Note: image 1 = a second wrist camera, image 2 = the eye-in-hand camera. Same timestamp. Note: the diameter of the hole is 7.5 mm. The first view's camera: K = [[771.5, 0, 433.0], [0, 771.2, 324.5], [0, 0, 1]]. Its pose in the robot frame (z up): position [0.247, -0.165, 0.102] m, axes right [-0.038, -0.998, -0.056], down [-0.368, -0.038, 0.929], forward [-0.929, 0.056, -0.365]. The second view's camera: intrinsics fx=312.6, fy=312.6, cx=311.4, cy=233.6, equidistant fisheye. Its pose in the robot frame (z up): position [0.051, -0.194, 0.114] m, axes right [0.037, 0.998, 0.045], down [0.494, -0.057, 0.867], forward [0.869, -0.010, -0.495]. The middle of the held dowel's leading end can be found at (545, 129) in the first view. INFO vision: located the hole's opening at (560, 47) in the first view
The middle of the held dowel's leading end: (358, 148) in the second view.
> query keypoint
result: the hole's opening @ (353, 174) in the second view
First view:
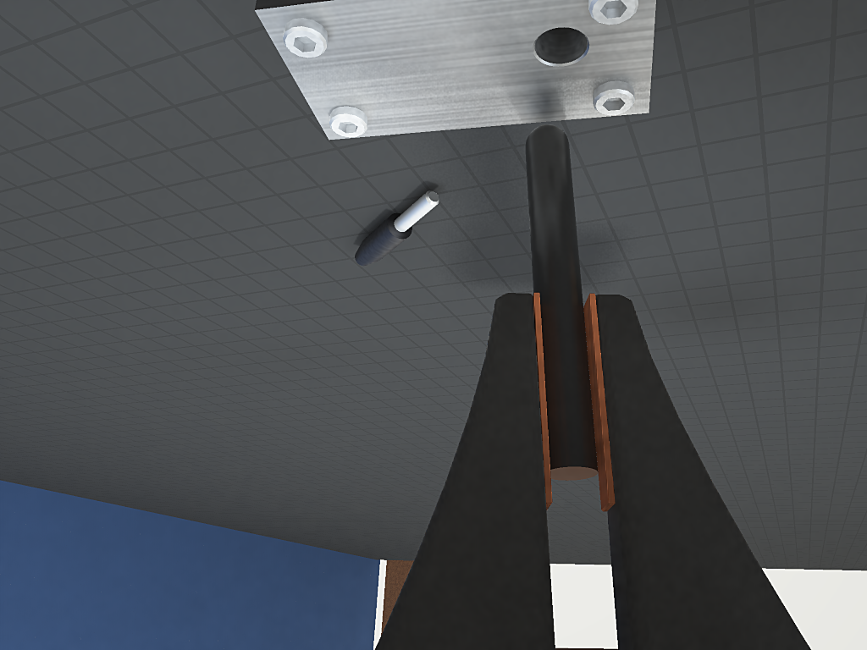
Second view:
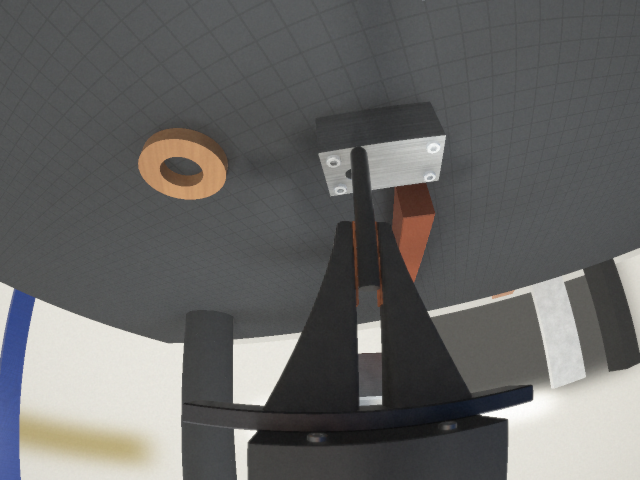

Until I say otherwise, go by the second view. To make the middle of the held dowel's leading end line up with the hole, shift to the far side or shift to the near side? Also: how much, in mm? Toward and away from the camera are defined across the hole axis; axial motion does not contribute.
17.2 mm to the far side
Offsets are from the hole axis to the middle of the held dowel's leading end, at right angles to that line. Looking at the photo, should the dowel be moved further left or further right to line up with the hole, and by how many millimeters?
Further left, 3.8 mm
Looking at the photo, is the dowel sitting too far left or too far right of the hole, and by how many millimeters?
Too far right, 3.8 mm
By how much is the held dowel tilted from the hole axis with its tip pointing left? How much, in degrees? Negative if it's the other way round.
-4
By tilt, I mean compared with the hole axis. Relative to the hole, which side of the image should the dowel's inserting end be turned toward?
Left
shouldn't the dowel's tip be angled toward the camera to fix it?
no
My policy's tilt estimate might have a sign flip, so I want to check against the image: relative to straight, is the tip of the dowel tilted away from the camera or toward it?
The tip is tilted toward the camera.
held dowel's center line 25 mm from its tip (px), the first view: (555, 261)
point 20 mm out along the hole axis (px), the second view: (359, 211)
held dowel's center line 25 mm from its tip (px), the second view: (363, 201)
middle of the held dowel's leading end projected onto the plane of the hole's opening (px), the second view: (357, 146)
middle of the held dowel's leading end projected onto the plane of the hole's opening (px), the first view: (545, 122)
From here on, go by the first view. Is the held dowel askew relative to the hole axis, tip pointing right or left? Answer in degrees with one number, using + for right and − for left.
-3
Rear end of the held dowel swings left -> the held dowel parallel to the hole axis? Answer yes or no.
yes
